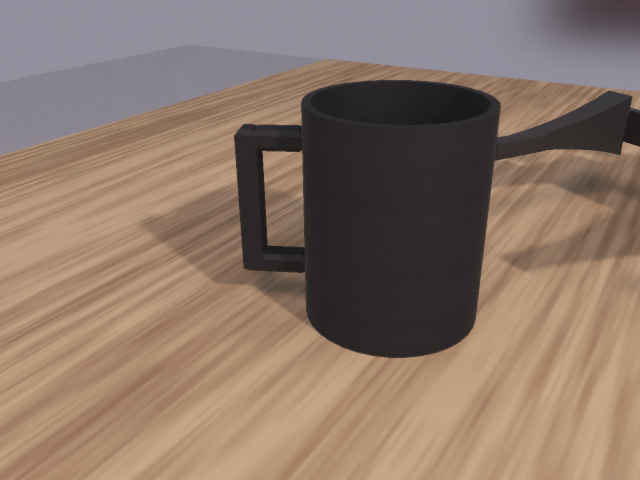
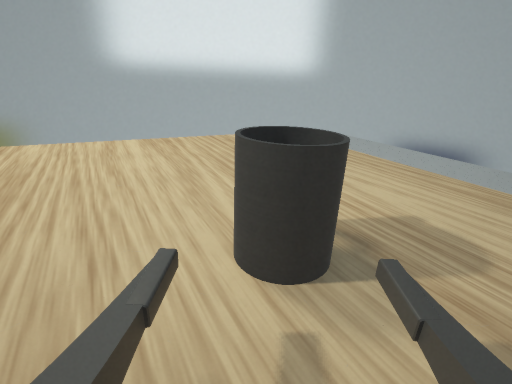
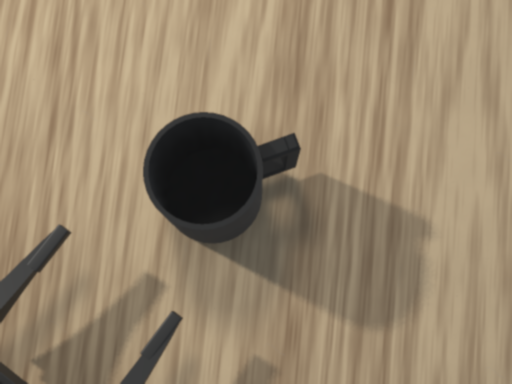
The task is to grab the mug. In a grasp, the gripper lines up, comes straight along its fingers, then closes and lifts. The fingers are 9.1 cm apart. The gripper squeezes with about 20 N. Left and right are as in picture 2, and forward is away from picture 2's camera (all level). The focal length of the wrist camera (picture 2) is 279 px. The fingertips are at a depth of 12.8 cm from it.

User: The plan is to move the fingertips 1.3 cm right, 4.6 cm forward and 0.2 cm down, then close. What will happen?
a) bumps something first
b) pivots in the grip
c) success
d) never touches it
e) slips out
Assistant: d

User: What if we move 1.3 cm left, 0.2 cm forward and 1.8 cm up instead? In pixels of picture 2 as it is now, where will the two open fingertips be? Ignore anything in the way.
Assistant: [147, 219] and [352, 229]

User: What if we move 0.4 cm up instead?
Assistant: [177, 250] and [378, 260]

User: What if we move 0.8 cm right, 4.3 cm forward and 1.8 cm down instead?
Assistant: [210, 242] and [355, 249]

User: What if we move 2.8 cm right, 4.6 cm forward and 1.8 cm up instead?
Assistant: [244, 187] and [398, 194]
